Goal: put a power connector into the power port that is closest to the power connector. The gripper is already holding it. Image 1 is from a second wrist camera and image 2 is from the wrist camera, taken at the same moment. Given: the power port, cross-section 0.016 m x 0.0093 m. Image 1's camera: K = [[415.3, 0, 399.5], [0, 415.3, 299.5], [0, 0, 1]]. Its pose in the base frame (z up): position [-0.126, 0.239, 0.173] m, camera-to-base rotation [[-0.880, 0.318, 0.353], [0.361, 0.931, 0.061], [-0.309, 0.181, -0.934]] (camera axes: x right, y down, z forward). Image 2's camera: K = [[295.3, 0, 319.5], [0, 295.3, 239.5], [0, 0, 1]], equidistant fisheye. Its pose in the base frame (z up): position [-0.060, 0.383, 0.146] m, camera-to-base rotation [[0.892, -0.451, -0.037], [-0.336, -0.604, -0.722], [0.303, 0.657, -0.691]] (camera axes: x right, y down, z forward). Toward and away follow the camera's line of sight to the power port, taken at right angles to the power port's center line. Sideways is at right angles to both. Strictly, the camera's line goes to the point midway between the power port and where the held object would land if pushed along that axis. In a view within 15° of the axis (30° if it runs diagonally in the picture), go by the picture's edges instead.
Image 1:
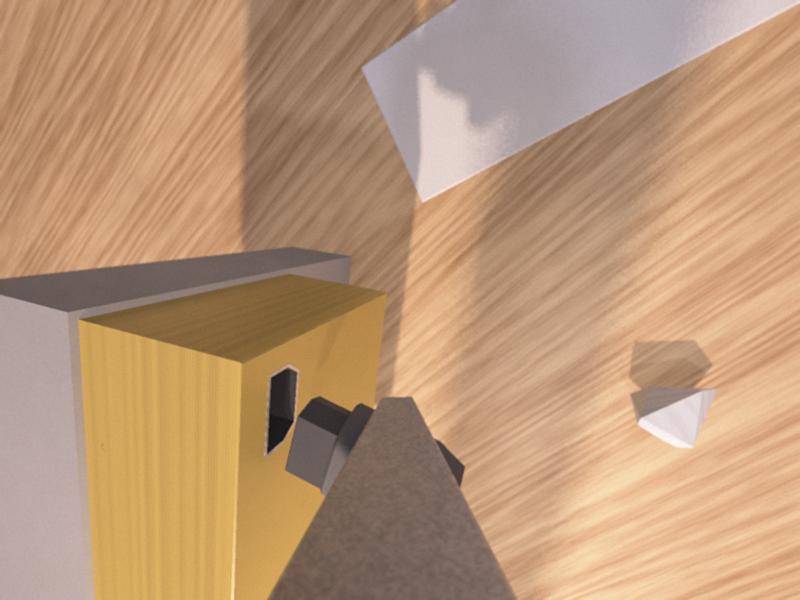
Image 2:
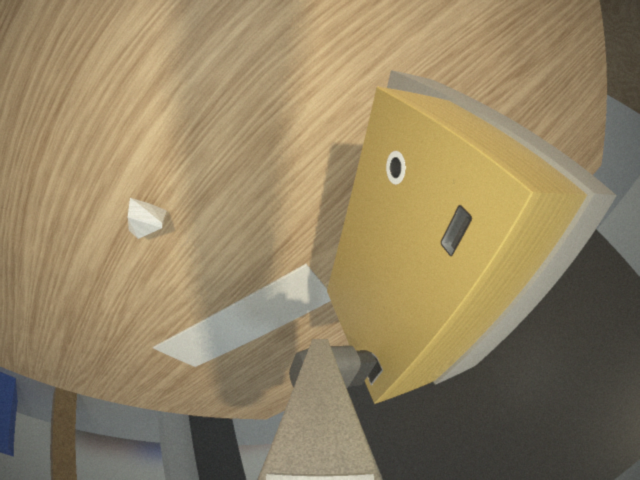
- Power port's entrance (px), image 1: (282, 406)
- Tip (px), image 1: (302, 428)
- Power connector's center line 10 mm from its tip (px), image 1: (347, 451)
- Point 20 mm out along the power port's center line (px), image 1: (376, 433)
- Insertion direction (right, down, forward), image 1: [-0.94, -0.18, 0.28]
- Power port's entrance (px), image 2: (372, 368)
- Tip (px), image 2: (365, 365)
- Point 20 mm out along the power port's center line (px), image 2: (329, 379)
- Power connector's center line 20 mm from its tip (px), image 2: (322, 369)
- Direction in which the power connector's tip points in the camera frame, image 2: [0.90, 0.14, 0.42]
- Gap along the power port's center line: 4 mm
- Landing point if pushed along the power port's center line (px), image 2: (374, 363)
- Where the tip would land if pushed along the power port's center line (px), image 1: (283, 422)

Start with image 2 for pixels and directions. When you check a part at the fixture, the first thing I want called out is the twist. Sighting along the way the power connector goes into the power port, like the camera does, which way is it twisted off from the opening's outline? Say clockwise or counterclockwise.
counterclockwise

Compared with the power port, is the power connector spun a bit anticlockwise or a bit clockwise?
anticlockwise

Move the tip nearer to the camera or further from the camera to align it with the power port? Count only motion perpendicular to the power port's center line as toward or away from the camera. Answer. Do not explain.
Further

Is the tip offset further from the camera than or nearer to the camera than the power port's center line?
Nearer

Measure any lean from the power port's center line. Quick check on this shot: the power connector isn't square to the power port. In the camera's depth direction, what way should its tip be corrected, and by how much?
Toward the camera, 12°

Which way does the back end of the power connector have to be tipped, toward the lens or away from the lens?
Away from the lens

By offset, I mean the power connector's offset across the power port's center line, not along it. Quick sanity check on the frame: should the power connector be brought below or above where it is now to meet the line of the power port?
Below

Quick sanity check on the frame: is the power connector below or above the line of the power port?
Above

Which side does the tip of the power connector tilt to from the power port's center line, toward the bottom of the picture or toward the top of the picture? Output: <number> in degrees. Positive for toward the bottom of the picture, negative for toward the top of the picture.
+9

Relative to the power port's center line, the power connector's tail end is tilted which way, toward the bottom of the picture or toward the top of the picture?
Up

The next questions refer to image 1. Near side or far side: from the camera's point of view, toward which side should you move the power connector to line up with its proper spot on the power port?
Near side
